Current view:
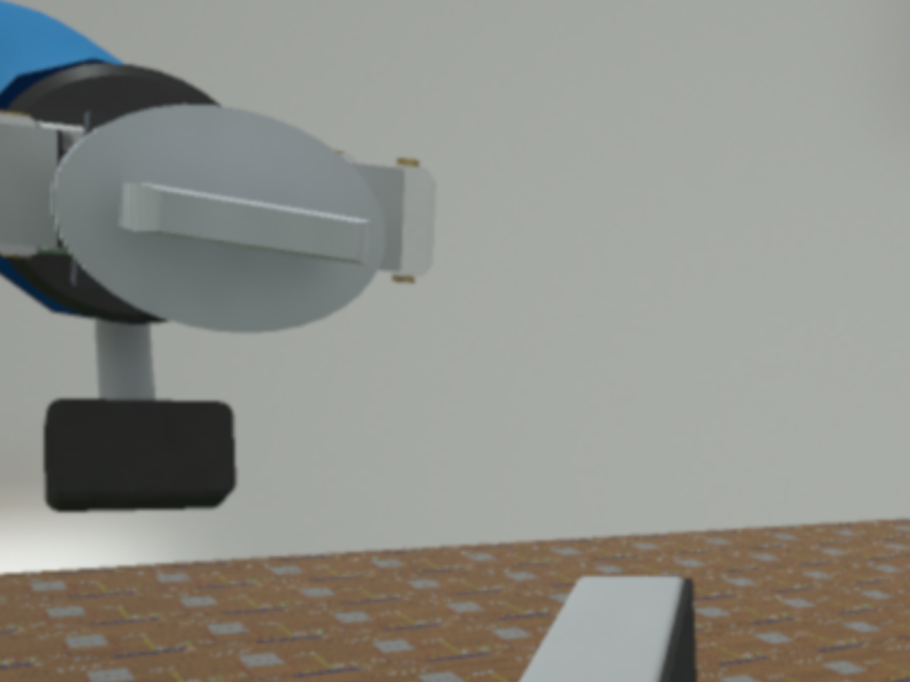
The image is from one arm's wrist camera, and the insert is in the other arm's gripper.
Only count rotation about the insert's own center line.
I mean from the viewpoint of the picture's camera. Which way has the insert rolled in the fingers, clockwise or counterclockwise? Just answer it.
clockwise
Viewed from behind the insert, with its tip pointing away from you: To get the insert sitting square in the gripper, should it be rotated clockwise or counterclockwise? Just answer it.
clockwise
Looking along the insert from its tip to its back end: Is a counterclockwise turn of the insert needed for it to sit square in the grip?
yes
